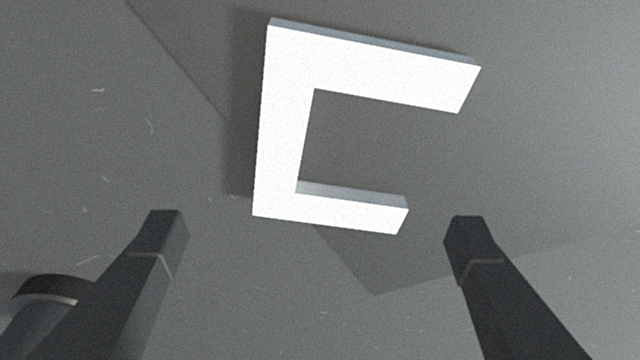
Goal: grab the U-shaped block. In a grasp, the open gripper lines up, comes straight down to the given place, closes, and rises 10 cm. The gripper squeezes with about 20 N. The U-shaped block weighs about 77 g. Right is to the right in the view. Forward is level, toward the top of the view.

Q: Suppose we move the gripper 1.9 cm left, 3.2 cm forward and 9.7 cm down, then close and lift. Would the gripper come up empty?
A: Yes.

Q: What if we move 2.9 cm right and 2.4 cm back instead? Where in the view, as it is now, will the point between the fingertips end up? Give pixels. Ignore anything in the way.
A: [407, 276]

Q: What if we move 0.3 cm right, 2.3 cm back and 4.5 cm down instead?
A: [325, 182]
